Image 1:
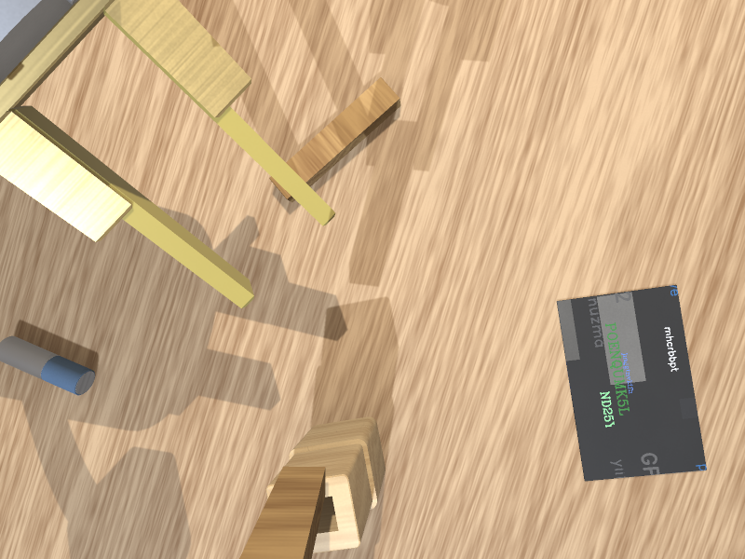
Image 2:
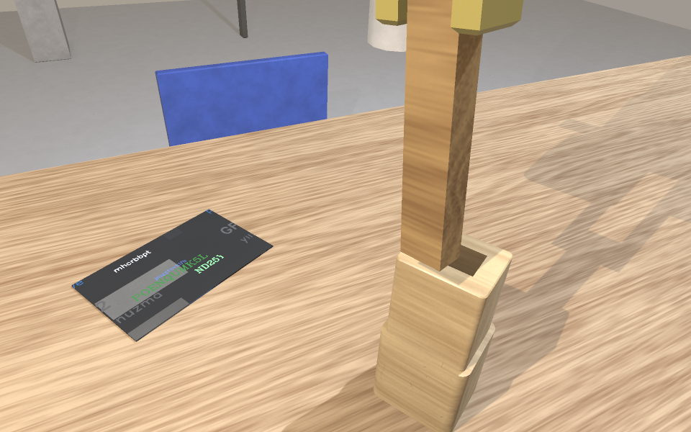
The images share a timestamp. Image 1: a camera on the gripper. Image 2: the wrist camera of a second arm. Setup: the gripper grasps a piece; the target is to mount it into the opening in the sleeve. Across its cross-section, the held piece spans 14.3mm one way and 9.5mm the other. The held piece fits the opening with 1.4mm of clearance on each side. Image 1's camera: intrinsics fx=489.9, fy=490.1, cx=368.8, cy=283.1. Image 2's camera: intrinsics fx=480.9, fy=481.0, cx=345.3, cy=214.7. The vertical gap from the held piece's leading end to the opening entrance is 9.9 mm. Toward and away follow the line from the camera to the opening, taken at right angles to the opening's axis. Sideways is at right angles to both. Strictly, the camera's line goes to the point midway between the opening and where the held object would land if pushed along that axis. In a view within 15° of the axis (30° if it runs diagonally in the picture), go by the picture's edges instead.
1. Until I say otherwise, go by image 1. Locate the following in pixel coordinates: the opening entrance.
(312, 516)
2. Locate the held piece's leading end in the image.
(304, 480)
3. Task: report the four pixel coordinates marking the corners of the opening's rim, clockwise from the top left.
(286, 502), (332, 496), (338, 530), (292, 536)
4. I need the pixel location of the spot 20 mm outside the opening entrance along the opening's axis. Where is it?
(296, 545)
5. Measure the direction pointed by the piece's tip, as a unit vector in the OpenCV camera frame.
[0.00, -0.01, 1.00]
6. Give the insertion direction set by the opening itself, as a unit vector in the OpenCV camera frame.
[0.13, 0.01, 0.99]
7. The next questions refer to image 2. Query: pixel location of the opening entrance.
(455, 255)
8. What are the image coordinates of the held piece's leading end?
(429, 255)
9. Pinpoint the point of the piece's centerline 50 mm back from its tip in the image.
(440, 84)
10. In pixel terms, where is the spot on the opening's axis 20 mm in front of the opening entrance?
(467, 205)
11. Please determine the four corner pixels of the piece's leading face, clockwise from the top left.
(400, 252), (420, 239), (459, 257), (439, 272)
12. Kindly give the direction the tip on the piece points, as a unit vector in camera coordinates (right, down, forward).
[0.03, 0.86, 0.50]
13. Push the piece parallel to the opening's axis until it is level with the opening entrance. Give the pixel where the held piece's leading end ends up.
(424, 279)
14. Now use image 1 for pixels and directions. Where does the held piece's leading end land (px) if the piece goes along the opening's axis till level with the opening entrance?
(311, 469)
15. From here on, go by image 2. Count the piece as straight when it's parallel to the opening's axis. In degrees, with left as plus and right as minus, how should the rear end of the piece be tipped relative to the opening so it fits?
-6°
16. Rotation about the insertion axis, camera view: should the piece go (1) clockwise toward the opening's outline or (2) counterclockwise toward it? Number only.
2
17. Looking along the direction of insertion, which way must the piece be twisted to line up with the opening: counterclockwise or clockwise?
counterclockwise
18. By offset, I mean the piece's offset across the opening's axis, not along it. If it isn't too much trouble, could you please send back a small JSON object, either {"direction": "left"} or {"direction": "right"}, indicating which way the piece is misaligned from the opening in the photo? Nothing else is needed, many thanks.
{"direction": "left"}
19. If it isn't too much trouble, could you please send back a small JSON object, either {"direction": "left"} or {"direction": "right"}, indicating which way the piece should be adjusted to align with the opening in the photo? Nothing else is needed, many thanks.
{"direction": "right"}
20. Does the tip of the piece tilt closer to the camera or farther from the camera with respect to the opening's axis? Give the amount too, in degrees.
closer, 4 deg
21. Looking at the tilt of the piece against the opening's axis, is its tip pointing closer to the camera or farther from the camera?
closer
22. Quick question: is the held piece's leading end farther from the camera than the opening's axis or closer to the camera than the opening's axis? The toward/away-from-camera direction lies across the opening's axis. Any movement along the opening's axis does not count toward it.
closer
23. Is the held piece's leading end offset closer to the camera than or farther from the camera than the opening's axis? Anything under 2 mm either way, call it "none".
closer
